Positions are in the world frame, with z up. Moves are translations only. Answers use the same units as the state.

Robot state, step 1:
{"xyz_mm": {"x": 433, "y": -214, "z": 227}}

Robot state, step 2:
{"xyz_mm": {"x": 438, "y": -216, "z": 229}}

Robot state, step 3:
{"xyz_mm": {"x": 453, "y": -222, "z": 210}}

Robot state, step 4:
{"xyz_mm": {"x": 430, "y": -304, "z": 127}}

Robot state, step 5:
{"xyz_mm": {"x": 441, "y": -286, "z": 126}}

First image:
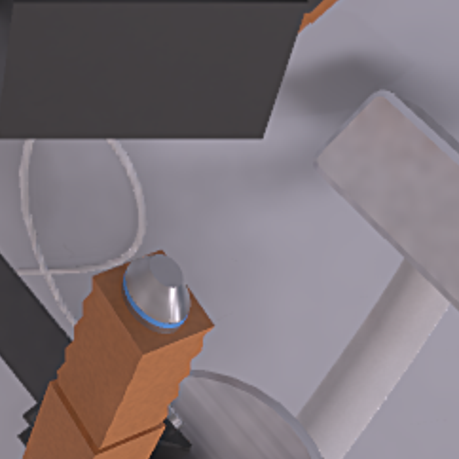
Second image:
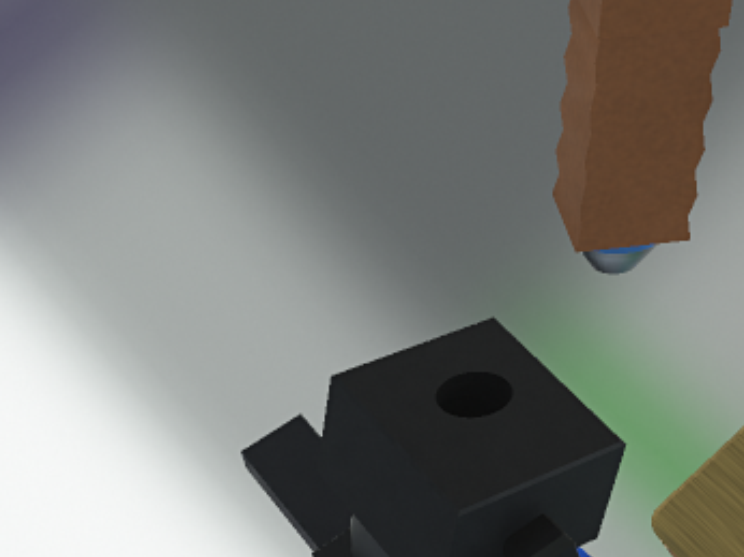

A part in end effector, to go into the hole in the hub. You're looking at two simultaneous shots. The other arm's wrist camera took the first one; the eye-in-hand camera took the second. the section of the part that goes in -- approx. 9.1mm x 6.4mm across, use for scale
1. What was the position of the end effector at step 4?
{"x": 430, "y": -304, "z": 127}
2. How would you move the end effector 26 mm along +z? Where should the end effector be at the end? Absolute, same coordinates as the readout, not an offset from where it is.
{"x": 441, "y": -286, "z": 152}
